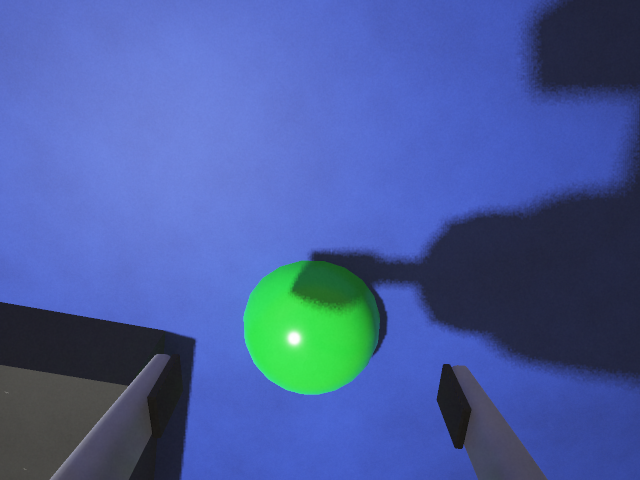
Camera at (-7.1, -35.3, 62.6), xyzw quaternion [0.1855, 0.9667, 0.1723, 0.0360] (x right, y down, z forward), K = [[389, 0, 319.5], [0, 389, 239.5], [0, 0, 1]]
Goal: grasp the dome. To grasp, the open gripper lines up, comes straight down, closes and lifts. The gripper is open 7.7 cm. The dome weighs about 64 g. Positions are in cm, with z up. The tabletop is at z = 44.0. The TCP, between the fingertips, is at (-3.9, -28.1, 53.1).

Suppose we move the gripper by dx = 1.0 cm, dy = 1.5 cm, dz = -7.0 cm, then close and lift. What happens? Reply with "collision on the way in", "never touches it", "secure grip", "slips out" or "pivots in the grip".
slips out

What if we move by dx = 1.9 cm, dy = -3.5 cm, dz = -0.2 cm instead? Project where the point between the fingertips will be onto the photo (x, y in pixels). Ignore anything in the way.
(201, 298)

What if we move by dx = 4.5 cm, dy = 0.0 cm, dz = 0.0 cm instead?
(178, 419)

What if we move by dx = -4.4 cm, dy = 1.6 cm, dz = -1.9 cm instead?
(449, 337)

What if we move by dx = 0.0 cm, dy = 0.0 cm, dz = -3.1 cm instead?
(313, 320)

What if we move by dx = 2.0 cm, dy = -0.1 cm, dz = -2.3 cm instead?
(260, 348)

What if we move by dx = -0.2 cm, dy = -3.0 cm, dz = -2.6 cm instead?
(283, 255)

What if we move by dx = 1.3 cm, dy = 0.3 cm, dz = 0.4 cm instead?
(274, 407)

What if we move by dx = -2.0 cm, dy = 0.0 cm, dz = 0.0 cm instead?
(373, 356)
